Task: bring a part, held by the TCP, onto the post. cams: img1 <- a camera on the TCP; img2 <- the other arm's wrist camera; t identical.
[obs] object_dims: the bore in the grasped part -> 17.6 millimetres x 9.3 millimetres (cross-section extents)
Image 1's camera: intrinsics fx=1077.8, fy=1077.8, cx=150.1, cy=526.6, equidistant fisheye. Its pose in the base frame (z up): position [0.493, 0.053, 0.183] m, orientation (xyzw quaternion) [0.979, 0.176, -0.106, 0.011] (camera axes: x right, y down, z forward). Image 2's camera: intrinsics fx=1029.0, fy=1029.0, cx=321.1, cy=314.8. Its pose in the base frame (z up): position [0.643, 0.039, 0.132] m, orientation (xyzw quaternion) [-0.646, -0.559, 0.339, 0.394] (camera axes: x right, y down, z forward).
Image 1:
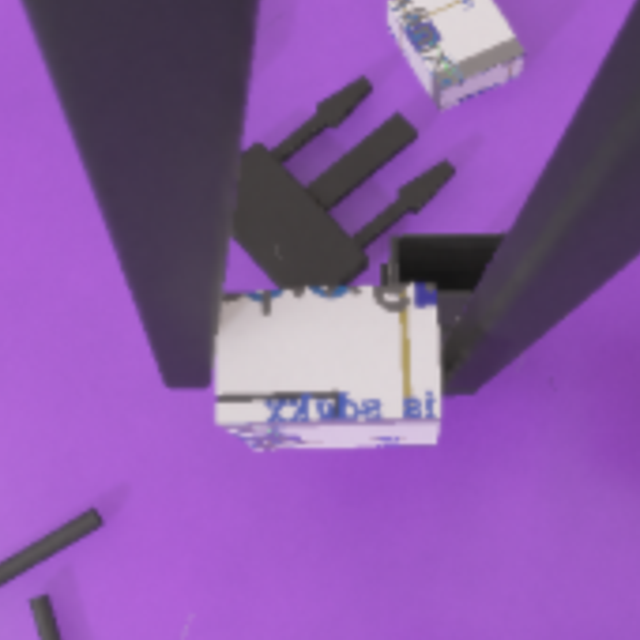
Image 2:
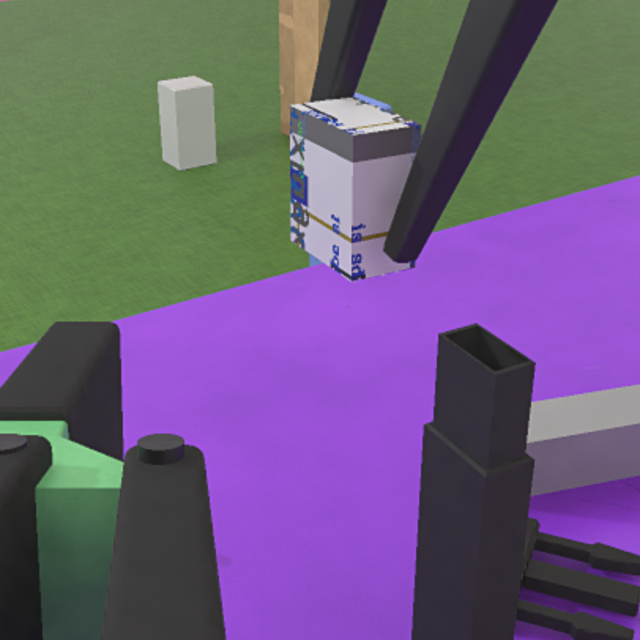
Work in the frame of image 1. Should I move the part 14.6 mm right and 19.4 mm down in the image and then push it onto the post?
No. That move goes the wrong way. Move the part 14.6 mm right and 19.4 mm up in the image. Then guide it straight on.
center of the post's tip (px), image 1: (453, 264)
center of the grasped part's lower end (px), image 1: (343, 393)
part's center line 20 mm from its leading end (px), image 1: (330, 362)
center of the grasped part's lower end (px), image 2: (351, 254)
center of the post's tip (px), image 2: (485, 347)
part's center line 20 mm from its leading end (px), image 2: (353, 142)
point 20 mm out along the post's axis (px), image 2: (494, 244)
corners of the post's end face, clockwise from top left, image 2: (438, 333), (476, 322), (535, 362), (496, 375)
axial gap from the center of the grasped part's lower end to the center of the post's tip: 16.4 mm
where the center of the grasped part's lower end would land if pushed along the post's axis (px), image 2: (349, 338)
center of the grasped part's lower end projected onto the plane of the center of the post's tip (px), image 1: (347, 410)
